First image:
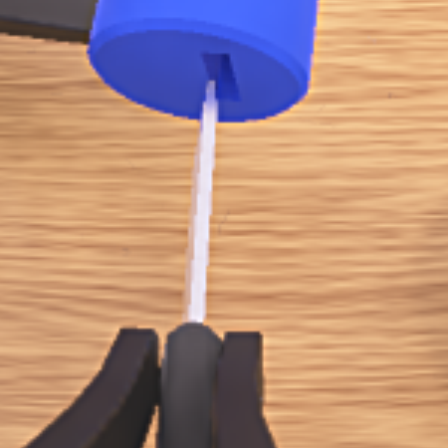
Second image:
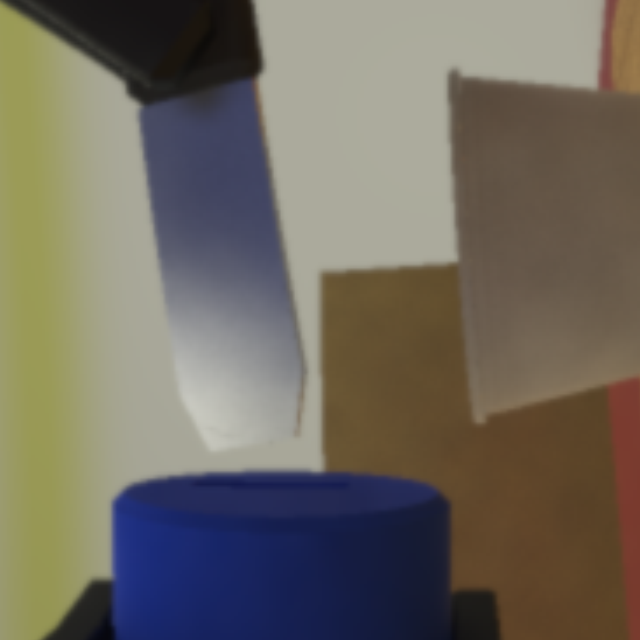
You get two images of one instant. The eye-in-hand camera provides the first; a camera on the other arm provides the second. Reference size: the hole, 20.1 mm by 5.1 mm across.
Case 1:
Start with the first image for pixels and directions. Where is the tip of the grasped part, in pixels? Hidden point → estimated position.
[207, 99]
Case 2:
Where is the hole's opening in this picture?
[221, 78]
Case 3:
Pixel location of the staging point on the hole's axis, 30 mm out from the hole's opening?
[198, 232]
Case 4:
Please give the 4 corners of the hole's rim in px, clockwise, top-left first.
[200, 52], [228, 54], [241, 101], [215, 99]
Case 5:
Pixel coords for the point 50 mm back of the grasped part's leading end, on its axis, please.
[190, 358]
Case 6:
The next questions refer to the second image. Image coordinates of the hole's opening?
[270, 484]
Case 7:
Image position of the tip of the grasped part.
[253, 444]
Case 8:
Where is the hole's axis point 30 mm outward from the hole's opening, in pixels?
[270, 254]
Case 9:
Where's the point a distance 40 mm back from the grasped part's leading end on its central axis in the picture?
[204, 145]
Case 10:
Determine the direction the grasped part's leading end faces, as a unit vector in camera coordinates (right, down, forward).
[0.19, 0.95, -0.26]
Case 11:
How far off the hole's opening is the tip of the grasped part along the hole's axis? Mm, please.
5.5 mm
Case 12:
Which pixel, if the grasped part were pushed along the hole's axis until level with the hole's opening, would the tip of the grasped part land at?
[254, 486]
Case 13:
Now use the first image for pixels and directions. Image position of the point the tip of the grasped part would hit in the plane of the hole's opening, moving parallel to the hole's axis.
[211, 72]
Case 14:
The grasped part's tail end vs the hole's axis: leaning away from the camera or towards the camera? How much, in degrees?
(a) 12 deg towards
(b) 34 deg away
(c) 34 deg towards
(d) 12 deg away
a
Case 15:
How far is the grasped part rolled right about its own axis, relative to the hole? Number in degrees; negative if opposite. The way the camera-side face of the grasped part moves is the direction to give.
14
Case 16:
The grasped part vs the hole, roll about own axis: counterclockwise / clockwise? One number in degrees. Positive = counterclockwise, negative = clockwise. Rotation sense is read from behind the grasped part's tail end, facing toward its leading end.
-14
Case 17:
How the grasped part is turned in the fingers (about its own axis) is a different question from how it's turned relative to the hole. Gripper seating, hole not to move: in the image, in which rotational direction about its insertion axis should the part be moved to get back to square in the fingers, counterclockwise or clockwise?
Counterclockwise
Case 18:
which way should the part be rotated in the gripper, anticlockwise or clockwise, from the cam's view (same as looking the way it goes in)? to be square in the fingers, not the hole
anticlockwise
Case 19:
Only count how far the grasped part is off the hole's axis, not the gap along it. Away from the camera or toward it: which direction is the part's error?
Toward the camera.
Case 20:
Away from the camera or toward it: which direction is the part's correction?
Away from the camera.
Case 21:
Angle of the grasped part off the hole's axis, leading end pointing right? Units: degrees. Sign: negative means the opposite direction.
-4
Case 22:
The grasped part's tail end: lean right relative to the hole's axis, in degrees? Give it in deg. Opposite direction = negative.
4
